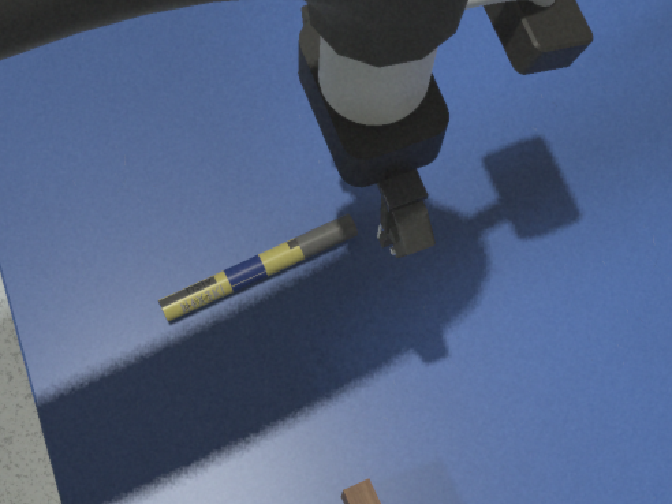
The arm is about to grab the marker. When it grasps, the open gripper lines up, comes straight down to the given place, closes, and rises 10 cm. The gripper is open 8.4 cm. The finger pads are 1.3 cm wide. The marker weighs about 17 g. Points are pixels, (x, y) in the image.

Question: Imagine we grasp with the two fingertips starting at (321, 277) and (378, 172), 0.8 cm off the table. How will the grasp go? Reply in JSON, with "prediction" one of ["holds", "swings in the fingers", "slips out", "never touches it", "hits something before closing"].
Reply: {"prediction": "slips out"}
